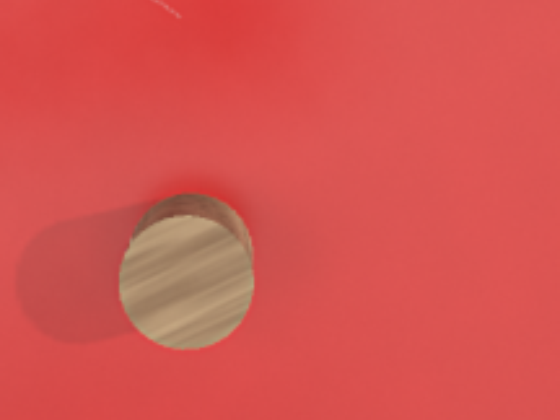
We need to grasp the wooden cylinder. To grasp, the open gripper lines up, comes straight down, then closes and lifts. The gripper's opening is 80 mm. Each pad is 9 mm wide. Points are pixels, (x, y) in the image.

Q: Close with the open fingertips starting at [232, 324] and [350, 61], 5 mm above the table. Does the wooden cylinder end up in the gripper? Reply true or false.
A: false
